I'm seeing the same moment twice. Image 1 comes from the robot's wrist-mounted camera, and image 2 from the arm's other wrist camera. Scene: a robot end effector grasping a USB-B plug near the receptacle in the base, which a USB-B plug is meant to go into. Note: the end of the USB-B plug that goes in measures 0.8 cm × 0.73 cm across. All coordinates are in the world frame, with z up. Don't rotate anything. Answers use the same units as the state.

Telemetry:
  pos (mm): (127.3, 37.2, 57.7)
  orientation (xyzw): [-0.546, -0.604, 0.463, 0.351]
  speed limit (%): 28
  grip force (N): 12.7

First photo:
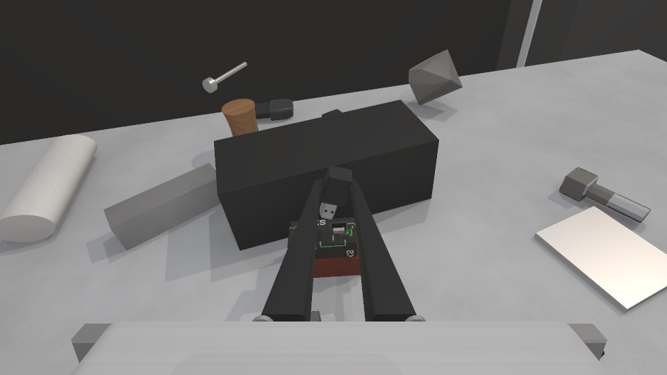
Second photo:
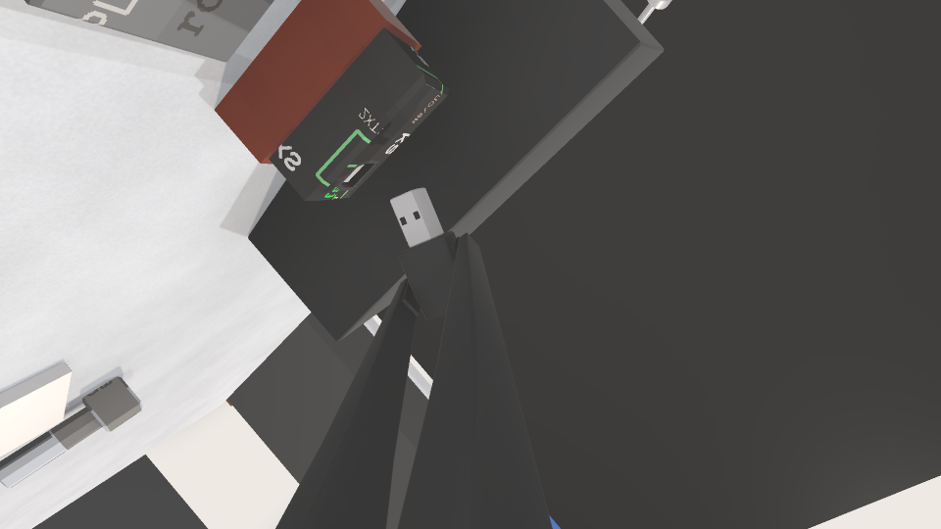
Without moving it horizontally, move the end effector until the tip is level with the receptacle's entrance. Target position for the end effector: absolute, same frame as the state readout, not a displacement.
(127.3, 37.2, 46.5)
